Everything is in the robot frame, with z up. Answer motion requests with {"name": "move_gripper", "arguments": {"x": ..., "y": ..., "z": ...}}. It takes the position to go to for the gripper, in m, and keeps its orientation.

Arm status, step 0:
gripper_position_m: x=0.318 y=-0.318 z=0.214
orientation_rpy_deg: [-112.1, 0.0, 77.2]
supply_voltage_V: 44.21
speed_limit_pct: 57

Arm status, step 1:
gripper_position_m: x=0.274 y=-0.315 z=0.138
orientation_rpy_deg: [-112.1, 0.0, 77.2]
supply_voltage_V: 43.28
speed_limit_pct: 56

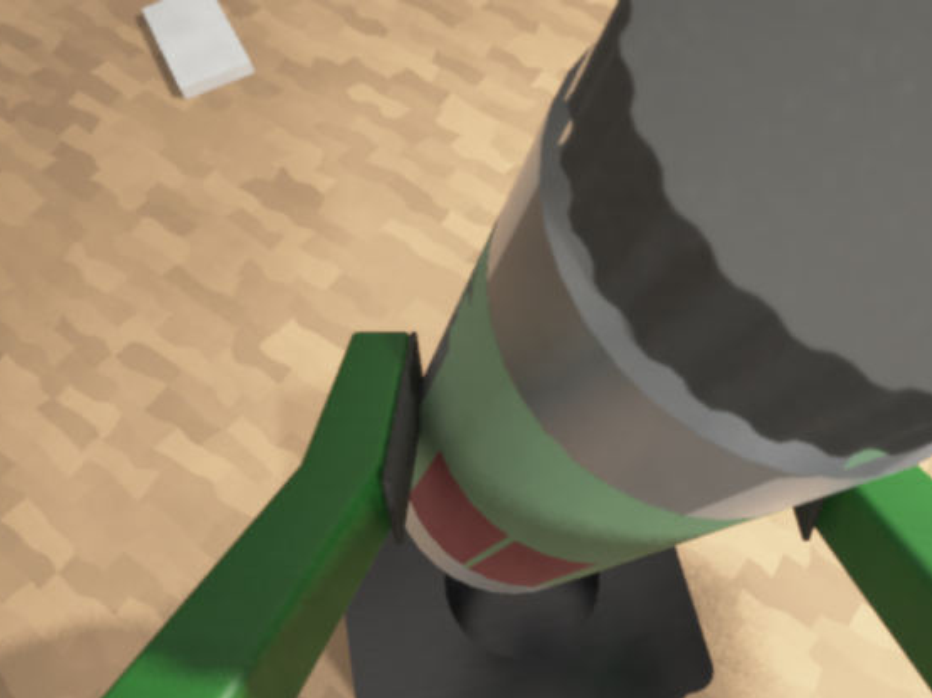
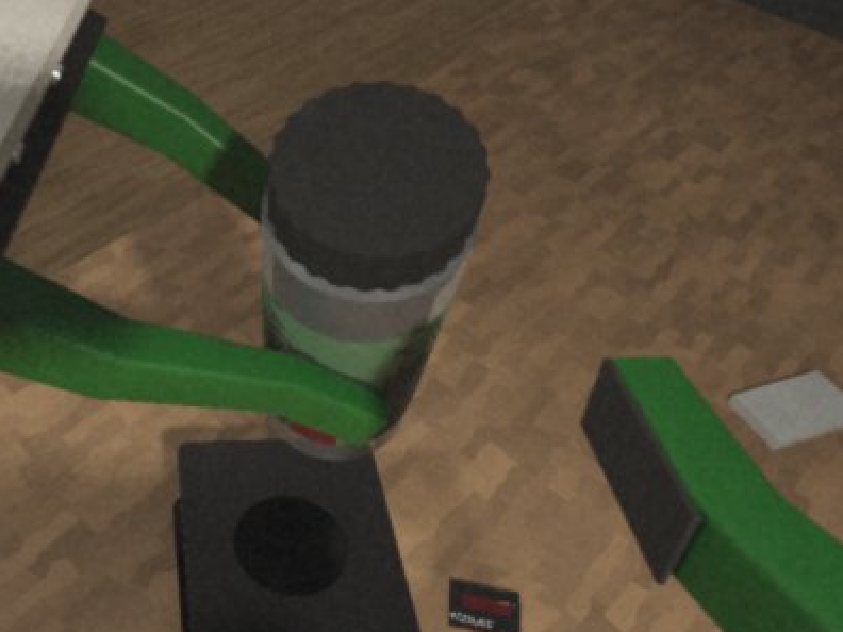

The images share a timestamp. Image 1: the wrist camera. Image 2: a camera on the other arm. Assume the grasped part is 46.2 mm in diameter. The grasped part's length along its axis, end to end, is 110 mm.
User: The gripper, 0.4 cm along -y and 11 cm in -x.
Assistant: {"name": "move_gripper", "arguments": {"x": 0.164, "y": -0.319, "z": 0.138}}
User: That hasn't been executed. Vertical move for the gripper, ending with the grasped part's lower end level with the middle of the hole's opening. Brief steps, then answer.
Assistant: Now at x=0.274 y=-0.315 z=0.138
Move by x=0.000 y=0.000 z=-0.093
x: 0.274 + 0.000 = 0.274
y: -0.315 + 0.000 = -0.315
z: 0.138 - 0.093 = 0.045
Answer: {"name": "move_gripper", "arguments": {"x": 0.274, "y": -0.315, "z": 0.045}}
